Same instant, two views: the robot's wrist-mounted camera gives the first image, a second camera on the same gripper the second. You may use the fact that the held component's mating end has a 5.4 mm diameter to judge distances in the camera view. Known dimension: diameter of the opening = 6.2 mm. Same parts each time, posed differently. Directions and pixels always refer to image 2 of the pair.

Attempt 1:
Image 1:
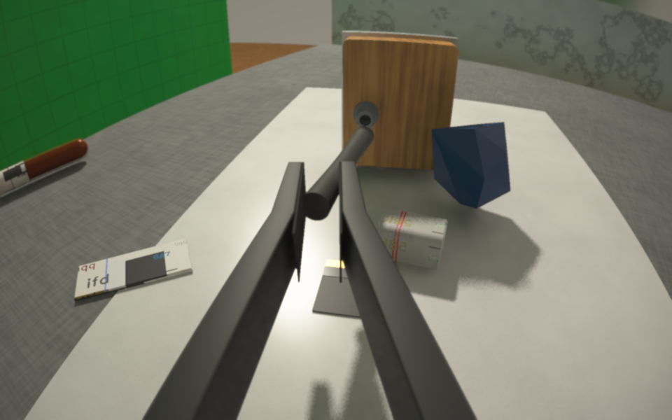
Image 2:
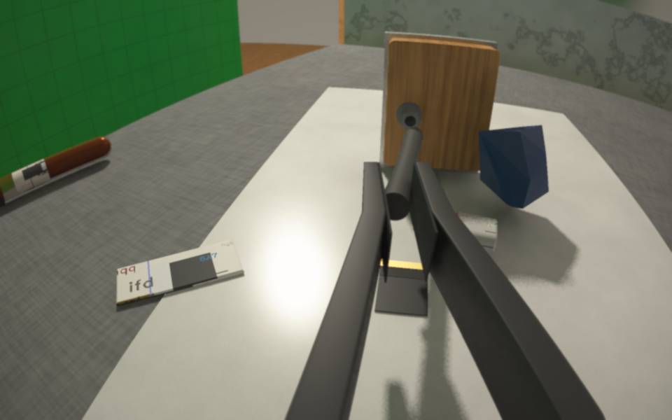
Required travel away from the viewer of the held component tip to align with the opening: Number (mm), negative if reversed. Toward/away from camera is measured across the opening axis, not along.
-1.5

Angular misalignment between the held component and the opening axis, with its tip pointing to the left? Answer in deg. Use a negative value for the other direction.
-7.1

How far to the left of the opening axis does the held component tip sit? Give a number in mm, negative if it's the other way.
-1.3
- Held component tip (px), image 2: [415, 132]
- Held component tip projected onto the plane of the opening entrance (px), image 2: [413, 123]
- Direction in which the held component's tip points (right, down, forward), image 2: [0.26, -0.45, 0.85]

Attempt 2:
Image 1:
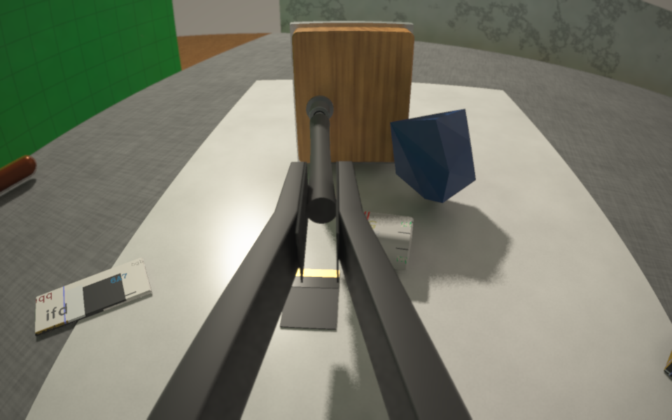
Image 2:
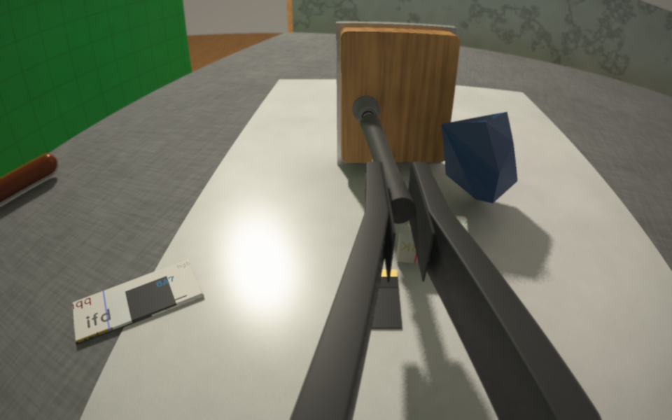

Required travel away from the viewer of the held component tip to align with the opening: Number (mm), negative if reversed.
-0.2

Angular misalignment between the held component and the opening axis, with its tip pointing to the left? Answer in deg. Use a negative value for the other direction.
2.2

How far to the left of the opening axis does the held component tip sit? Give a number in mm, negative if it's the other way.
-0.1
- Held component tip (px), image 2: [368, 117]
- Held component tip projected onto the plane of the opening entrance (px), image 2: [368, 116]
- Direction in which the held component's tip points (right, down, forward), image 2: [-0.04, -0.55, 0.83]
